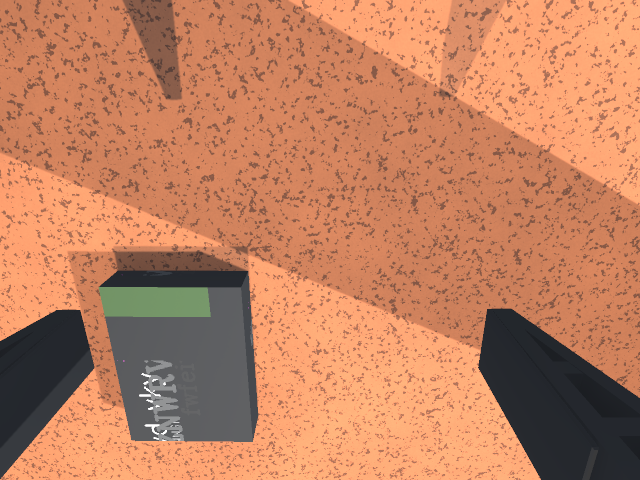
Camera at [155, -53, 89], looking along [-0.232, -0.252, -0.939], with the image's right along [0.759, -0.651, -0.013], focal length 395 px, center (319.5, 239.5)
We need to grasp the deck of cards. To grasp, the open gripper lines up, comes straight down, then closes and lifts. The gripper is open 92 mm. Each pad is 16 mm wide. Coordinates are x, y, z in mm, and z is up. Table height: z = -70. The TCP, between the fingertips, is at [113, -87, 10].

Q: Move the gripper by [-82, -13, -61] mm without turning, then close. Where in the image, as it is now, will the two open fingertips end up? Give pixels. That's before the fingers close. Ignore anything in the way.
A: [73, 381] and [283, 381]

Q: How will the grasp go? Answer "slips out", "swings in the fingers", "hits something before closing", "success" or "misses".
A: misses
